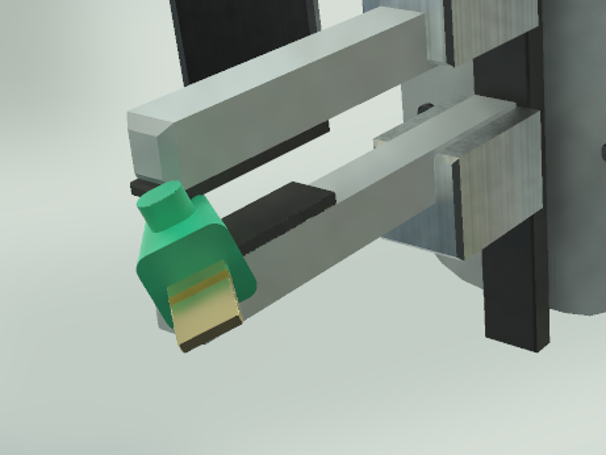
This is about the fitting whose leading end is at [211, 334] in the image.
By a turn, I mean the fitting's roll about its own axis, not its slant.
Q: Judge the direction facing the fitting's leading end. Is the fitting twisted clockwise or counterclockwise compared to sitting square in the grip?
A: counterclockwise
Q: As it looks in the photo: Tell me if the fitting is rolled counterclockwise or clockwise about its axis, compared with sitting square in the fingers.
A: counterclockwise
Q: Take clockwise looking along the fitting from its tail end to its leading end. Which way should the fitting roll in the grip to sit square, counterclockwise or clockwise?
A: counterclockwise
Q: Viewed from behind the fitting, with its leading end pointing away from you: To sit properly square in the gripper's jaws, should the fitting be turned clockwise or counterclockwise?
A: counterclockwise
